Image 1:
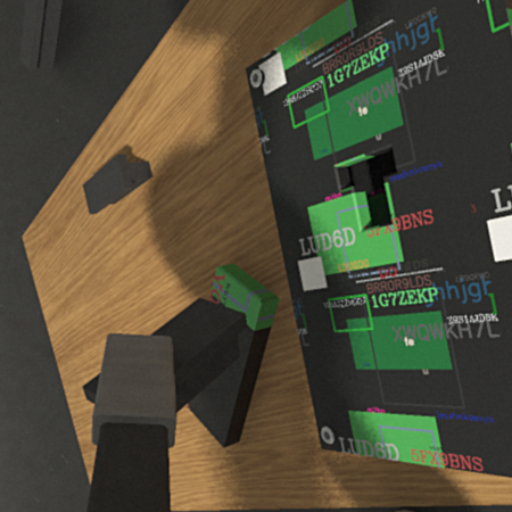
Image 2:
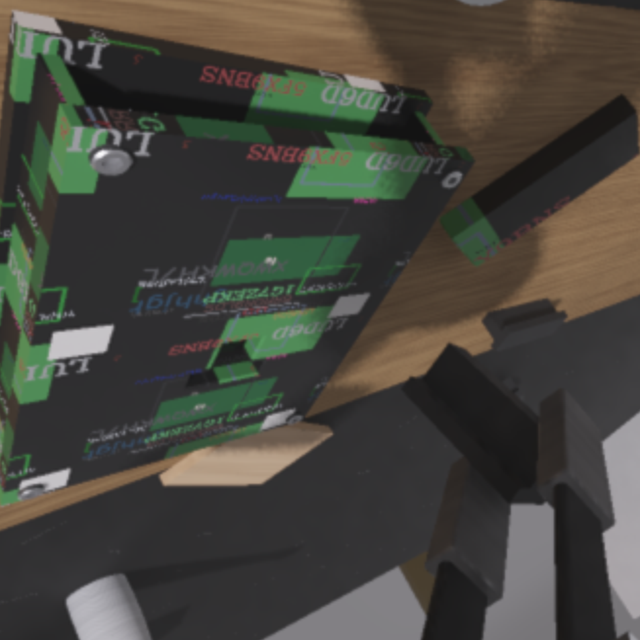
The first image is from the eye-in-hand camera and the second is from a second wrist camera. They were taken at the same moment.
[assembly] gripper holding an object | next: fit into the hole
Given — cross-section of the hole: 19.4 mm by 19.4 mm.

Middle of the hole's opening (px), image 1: (368, 191)
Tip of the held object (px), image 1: (225, 329)
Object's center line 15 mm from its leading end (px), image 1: (191, 357)
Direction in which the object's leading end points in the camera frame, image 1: [0.66, -0.48, 0.58]
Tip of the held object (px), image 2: (439, 370)
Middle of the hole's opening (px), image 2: (233, 361)
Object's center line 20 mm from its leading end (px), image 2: (484, 414)
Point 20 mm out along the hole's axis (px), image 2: (265, 422)
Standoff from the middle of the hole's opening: 32 mm
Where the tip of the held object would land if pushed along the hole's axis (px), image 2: (382, 280)
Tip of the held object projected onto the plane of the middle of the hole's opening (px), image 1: (305, 309)

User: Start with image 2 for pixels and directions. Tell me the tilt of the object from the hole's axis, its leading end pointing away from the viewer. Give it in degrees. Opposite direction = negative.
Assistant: +19

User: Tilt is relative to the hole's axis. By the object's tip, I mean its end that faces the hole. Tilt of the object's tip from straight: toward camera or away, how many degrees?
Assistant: Away, 19°

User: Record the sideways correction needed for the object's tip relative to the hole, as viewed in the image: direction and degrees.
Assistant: Right, 8°

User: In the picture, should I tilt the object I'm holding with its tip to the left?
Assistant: No

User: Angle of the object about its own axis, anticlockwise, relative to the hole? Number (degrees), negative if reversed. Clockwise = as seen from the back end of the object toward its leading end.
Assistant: -25

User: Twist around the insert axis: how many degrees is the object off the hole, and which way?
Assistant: 25°, clockwise

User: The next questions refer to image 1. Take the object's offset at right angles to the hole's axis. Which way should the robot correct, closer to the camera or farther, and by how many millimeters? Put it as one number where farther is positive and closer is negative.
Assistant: -33 mm

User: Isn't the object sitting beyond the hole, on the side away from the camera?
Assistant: Yes
